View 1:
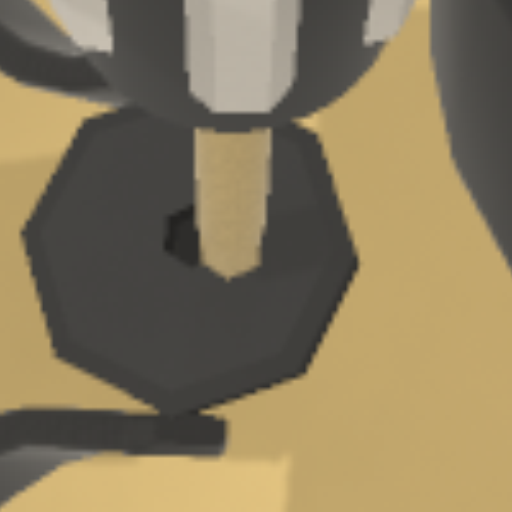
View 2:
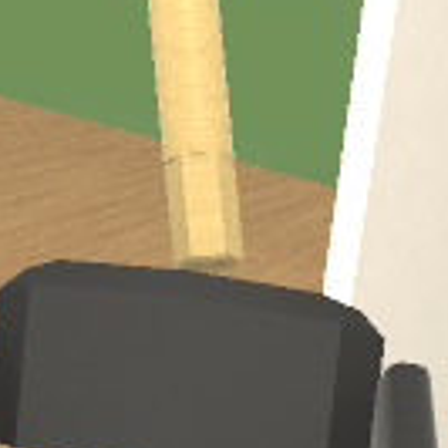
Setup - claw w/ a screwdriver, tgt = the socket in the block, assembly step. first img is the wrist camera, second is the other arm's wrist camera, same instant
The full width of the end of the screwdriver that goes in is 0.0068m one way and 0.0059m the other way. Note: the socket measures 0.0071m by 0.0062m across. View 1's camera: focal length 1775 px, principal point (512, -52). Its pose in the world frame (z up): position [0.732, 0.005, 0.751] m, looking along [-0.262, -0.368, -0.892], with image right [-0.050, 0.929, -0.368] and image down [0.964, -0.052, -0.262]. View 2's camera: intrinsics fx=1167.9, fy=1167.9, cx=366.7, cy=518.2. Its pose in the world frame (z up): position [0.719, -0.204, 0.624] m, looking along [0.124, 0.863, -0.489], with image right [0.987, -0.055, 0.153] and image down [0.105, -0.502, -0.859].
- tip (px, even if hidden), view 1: (231, 248)
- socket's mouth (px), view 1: (194, 234)
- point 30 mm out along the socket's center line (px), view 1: (156, 200)
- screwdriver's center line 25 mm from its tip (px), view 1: (232, 169)
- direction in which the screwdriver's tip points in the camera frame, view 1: [-0.14, 0.44, 0.88]
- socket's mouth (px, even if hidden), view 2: (189, 289)
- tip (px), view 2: (209, 266)
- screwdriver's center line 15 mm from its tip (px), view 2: (194, 112)
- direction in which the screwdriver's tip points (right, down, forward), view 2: [0.10, 1.00, 0.03]
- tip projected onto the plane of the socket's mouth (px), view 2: (206, 296)
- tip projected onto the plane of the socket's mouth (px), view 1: (233, 251)
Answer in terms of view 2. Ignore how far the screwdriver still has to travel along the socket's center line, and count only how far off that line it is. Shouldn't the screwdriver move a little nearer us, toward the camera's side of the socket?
Yes
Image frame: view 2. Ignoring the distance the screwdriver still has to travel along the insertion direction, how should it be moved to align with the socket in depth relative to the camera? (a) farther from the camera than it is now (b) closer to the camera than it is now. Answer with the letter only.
b
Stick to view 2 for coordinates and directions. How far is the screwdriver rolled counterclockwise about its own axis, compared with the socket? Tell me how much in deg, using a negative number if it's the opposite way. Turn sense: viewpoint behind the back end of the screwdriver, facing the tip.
0
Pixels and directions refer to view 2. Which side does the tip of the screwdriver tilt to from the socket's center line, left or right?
right
